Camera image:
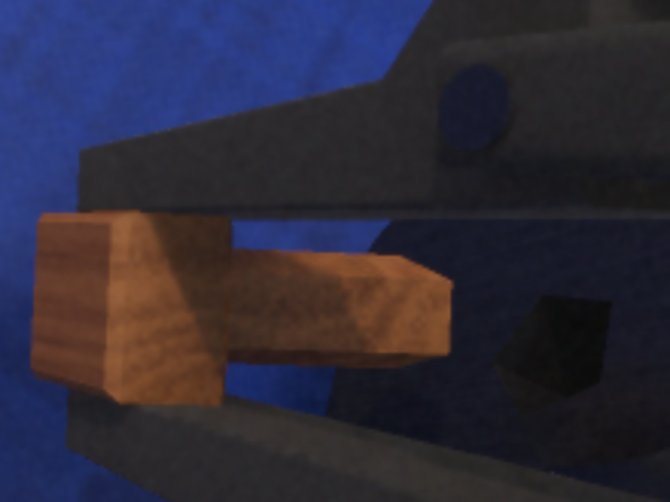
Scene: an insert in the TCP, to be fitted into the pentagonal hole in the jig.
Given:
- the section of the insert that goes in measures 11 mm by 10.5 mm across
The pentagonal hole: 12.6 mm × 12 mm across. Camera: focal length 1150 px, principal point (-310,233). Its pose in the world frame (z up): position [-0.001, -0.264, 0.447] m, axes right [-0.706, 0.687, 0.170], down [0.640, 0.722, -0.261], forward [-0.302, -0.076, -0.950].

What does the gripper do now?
Swing the insert's back end 20° up in the image and 11° away from the camera, pivoting on its tip. Roll it 16° counterclockwise, as seen from its back end. Shift the insert 0.0022 m up in the image and 0.0053 m toward the camera. Then push it straight in.

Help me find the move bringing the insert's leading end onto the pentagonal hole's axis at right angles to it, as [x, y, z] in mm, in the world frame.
[0.7, 0.3, 5.7]

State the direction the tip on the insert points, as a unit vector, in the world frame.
[-0.71, 0.70, 0.01]

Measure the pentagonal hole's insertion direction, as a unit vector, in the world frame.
[-0.39, 0.92, 0.00]

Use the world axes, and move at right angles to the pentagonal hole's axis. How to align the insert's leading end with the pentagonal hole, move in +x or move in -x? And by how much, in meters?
+x, 0.0007 m

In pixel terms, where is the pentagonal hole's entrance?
(551,351)

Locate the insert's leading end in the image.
(412,313)

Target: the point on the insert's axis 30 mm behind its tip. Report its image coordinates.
(120,302)

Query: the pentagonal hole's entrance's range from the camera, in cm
13.1 cm

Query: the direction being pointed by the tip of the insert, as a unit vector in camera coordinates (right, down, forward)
[0.99, 0.05, 0.15]

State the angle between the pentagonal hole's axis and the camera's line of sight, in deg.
52°

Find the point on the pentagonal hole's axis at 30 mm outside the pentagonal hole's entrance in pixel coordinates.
(260,216)

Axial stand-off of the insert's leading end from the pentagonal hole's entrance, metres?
0.0096 m

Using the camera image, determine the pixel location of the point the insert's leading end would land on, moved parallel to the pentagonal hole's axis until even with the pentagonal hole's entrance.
(500,354)
